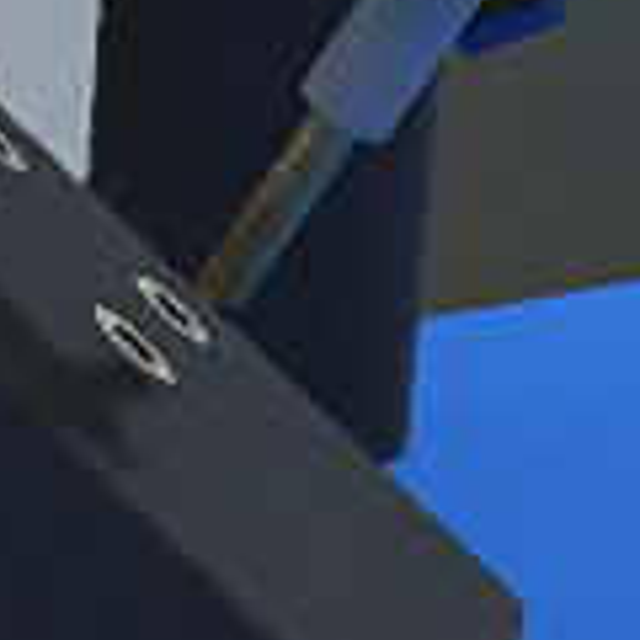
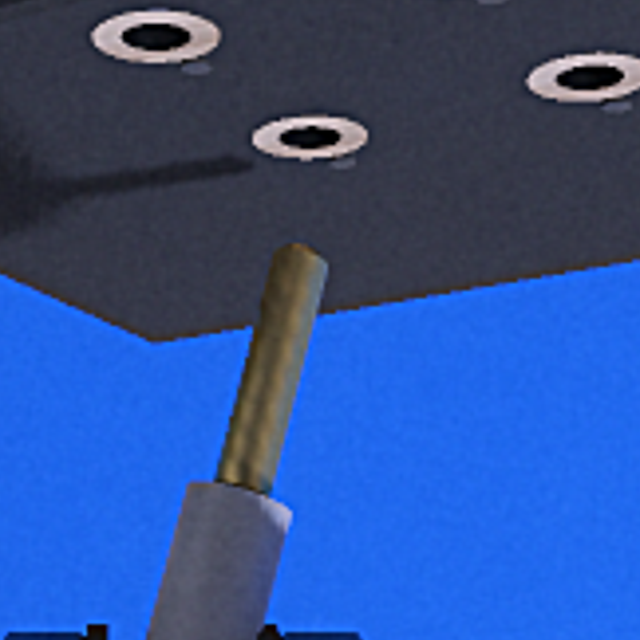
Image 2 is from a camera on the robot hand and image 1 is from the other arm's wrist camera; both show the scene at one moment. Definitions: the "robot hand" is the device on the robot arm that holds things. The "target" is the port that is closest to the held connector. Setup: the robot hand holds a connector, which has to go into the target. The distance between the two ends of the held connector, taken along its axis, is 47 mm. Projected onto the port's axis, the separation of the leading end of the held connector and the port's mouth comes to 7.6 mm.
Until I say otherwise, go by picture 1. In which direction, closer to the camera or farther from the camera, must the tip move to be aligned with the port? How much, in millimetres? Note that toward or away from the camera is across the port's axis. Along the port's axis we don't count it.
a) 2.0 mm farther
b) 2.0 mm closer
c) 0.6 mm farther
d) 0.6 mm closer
a
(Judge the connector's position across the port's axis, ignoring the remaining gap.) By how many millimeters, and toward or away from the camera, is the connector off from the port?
2.0 mm toward the camera.
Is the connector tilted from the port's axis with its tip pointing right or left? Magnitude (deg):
8 degrees right
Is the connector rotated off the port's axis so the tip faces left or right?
right
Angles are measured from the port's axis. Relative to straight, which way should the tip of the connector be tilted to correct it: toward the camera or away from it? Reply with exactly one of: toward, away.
toward
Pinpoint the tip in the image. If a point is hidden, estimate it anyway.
[216, 296]
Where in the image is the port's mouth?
[133, 344]
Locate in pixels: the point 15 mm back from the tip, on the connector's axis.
[322, 142]
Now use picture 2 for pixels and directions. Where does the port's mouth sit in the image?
[310, 137]
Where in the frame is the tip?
[303, 251]
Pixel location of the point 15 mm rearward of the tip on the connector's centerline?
[250, 456]
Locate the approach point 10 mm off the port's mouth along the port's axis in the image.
[315, 272]
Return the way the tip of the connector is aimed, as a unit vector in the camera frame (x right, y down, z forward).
[0.28, -0.84, 0.47]
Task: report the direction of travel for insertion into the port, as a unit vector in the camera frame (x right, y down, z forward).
[0.00, -0.87, 0.49]
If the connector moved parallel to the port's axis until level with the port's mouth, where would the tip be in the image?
[299, 151]
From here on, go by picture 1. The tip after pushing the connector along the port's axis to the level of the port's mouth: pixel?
[149, 366]
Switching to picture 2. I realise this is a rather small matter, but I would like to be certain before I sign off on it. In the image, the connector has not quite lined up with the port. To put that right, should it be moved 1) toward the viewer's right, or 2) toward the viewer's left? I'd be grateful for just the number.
1
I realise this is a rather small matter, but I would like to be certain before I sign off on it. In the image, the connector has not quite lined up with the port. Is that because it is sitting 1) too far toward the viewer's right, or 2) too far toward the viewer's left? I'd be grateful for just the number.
2
